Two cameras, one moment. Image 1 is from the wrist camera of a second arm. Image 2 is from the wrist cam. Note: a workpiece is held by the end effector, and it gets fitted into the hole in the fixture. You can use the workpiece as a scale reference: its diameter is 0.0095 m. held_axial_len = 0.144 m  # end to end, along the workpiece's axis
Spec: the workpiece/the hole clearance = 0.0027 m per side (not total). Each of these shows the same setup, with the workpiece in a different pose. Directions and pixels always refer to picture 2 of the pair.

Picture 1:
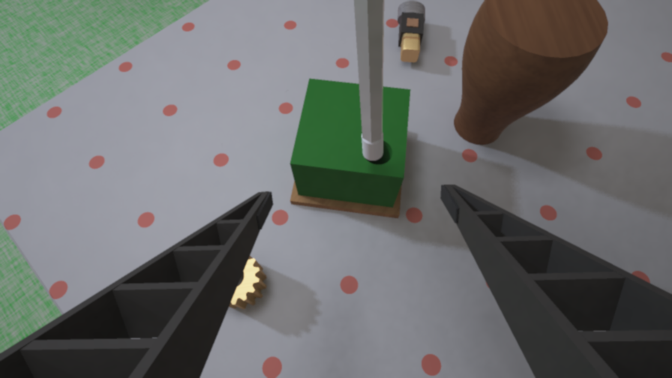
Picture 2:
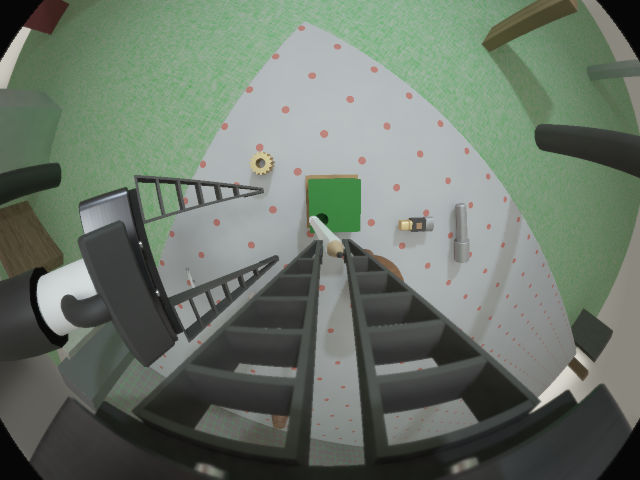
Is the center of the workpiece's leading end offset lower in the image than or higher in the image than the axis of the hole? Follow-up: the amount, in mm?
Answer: Higher, 2.5 mm

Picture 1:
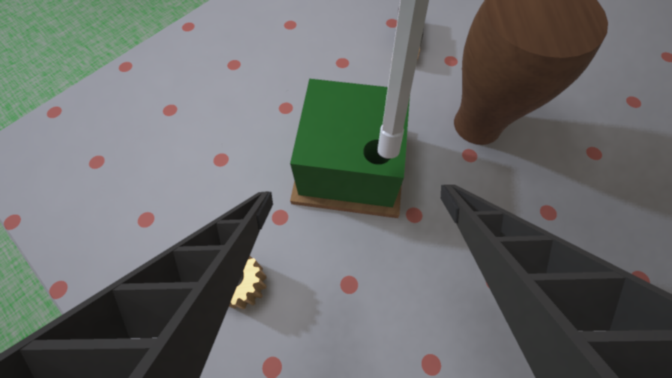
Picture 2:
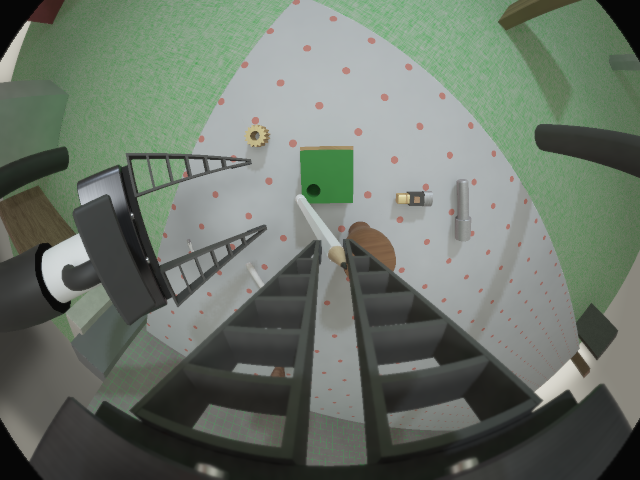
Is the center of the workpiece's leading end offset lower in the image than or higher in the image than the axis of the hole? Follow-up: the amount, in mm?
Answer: Lower, 4.0 mm

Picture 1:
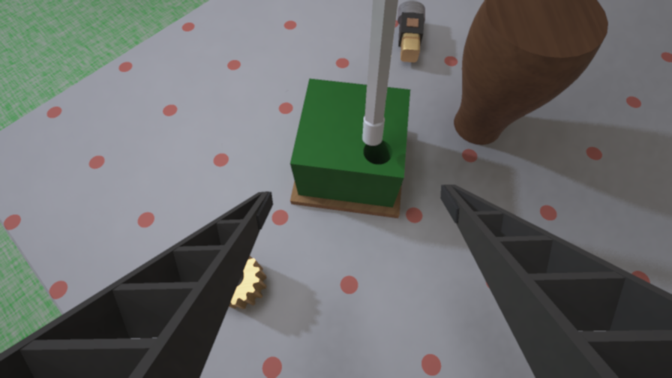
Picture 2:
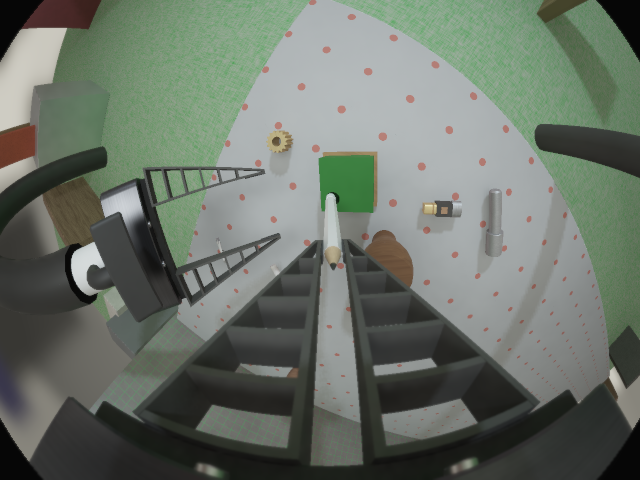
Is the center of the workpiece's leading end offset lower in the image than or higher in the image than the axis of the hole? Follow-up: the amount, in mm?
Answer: Higher, 3.8 mm

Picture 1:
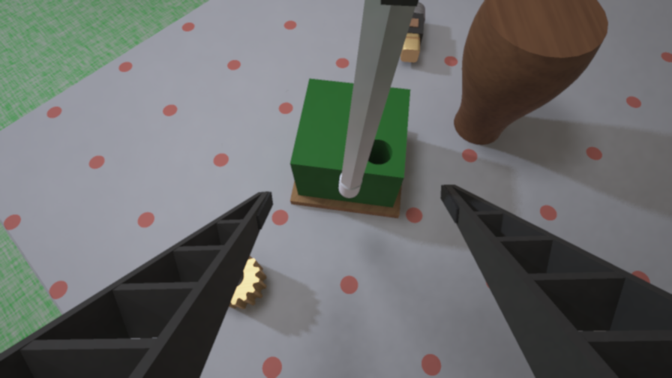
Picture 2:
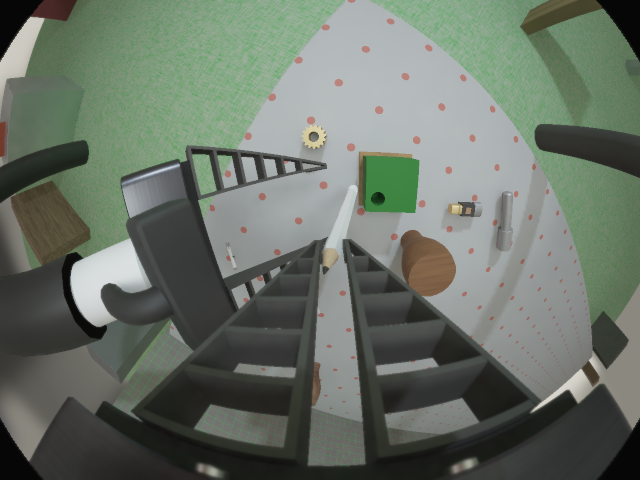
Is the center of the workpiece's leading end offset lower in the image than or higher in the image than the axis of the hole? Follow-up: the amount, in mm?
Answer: Higher, 10.9 mm

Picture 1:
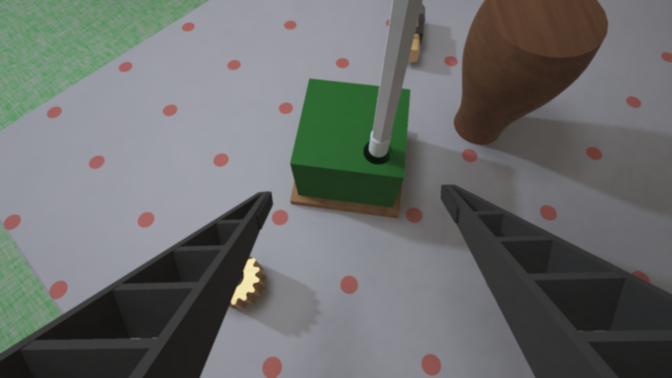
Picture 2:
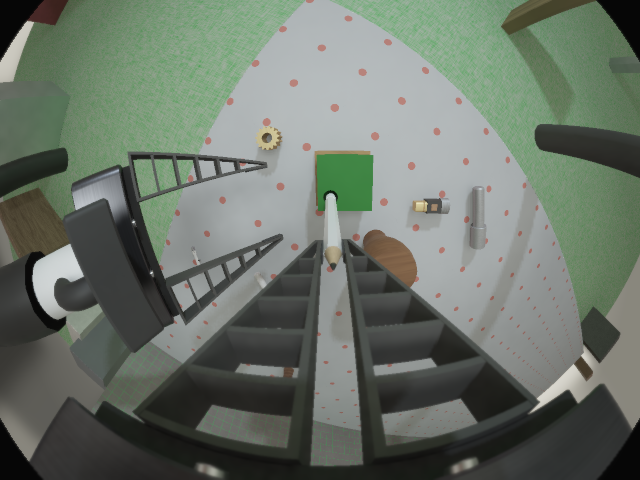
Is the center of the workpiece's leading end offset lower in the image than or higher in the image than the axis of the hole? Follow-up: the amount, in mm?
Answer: 0.0 mm
